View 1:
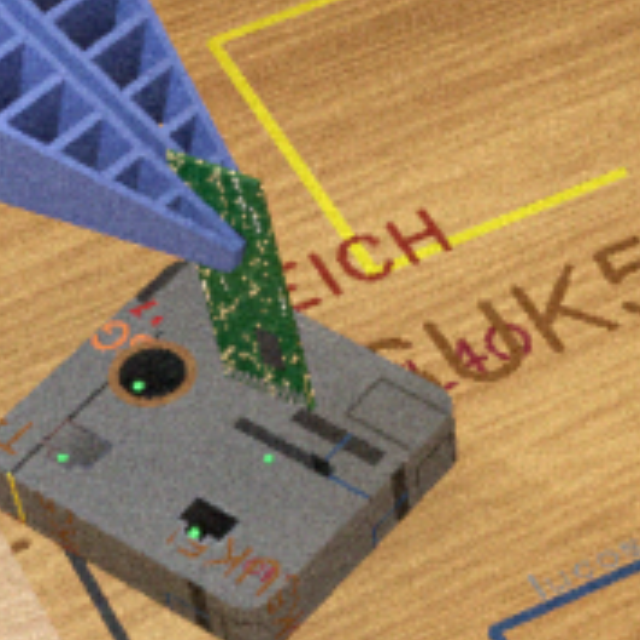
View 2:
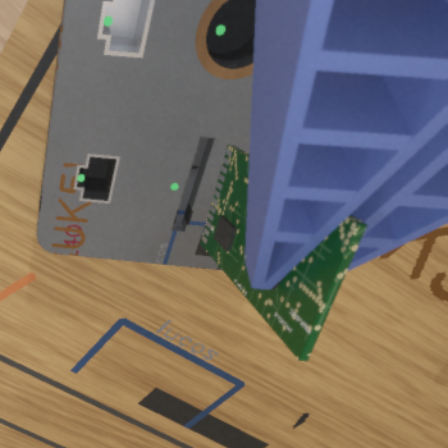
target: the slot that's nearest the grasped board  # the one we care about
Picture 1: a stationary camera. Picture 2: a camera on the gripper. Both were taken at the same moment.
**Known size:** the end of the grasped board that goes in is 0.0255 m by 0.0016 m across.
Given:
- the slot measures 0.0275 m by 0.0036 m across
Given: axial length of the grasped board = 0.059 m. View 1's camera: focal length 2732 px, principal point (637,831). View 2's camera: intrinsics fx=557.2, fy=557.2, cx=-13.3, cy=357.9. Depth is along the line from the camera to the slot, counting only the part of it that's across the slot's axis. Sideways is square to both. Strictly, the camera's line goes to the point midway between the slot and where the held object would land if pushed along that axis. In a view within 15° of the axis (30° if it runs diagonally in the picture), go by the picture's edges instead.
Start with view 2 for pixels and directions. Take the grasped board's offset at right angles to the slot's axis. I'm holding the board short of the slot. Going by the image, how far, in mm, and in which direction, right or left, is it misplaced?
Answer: 4 mm, right
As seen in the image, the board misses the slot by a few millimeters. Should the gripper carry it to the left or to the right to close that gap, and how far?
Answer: To the left, 4 mm
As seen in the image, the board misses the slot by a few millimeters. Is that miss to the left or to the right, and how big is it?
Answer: To the right, 4 mm
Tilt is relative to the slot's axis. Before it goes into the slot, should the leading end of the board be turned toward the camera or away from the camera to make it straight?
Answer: toward
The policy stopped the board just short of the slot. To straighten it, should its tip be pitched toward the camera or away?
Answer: Its tip should be pitched toward the camera.
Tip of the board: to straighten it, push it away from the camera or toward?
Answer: Toward
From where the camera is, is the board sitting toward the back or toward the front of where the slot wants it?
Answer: front
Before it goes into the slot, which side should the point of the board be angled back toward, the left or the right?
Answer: It should be angled back toward the right.
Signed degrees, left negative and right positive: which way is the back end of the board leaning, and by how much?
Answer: +10°
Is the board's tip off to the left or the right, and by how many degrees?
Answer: The left, 10°
